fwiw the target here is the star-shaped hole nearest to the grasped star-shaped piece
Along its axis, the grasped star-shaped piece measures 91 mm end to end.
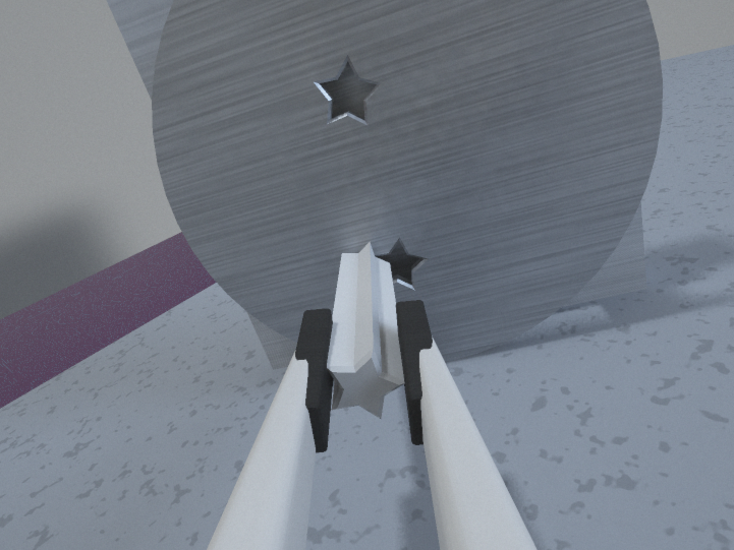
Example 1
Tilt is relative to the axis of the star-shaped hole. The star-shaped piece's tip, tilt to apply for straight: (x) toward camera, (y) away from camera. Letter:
x
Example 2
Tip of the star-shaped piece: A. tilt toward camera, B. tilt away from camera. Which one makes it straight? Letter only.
A
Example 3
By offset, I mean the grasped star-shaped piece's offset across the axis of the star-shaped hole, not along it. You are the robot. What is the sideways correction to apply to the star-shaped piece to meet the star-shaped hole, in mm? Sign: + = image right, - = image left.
+14 mm
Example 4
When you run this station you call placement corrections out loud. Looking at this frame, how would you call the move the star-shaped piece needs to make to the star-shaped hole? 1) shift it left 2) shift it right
2
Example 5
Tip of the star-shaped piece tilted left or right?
Left
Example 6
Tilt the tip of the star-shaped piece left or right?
Right
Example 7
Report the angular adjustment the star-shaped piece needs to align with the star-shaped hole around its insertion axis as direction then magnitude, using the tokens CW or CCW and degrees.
CCW 11
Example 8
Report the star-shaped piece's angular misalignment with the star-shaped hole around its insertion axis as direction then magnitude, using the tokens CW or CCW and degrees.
CW 11
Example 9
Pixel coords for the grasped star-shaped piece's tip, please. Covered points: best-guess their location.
(364, 264)
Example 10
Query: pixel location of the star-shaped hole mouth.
(398, 266)
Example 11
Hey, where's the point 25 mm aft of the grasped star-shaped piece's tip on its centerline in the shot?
(364, 286)
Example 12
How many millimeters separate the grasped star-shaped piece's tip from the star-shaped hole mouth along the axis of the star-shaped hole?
1 mm
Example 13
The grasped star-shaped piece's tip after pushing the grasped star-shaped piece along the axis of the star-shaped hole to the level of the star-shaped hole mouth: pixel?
(364, 263)
